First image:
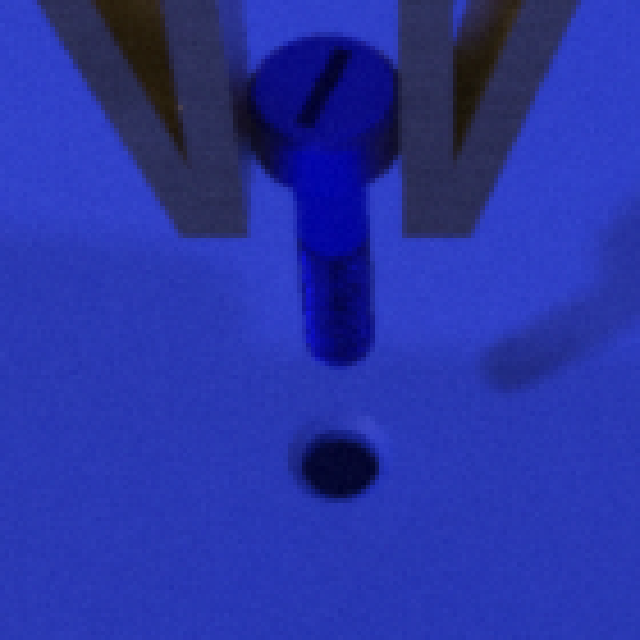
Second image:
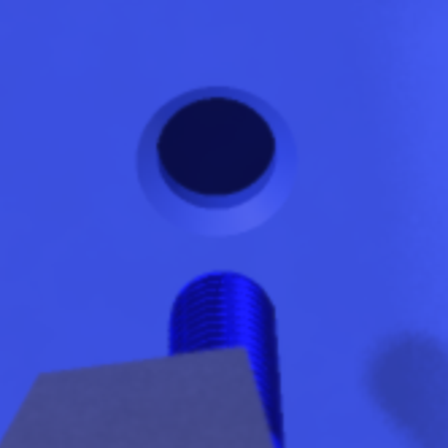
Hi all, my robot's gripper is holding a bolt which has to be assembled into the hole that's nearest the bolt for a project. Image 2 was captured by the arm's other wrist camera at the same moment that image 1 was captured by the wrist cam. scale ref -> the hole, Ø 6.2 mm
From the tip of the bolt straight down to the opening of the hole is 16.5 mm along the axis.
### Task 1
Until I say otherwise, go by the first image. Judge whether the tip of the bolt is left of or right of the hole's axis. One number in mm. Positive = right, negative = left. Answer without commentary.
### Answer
0.6

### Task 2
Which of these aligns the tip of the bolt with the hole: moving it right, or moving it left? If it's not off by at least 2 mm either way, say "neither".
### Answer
neither

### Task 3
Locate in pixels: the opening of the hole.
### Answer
[340, 456]

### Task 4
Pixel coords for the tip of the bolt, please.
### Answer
[340, 340]

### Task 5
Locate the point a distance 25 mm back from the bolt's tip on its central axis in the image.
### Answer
[325, 117]

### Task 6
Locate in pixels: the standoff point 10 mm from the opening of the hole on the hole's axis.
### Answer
[335, 388]

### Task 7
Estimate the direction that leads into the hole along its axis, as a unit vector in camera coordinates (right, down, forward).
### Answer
[0.01, 0.56, 0.83]

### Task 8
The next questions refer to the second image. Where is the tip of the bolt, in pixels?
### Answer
[222, 317]

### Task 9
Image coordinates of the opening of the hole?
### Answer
[216, 161]

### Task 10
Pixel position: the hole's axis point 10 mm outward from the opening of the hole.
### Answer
[219, 245]

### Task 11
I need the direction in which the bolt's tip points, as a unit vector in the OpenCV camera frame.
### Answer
[0.00, -0.26, 0.97]

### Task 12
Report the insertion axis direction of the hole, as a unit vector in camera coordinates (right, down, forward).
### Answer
[0.00, -0.26, 0.97]

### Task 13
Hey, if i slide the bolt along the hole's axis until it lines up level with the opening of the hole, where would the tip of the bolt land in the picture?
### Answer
[217, 172]

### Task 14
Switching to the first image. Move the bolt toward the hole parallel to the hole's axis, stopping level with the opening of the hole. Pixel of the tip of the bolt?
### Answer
[347, 457]

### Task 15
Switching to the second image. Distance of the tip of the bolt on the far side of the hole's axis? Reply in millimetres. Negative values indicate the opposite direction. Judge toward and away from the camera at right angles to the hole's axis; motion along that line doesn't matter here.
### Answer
0.6

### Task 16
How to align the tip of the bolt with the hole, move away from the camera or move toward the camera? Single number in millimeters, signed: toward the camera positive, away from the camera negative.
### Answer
0.6
